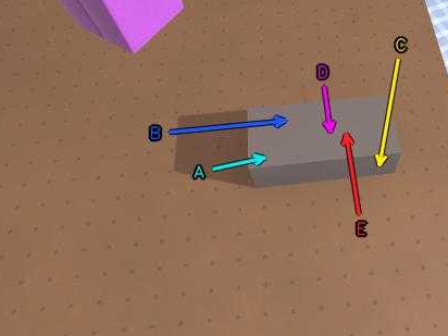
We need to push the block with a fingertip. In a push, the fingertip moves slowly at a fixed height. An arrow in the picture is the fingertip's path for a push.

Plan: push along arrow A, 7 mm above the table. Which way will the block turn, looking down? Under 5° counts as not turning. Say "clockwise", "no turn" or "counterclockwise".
no turn

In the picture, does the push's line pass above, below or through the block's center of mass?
Through it

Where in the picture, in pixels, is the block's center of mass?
(322, 141)
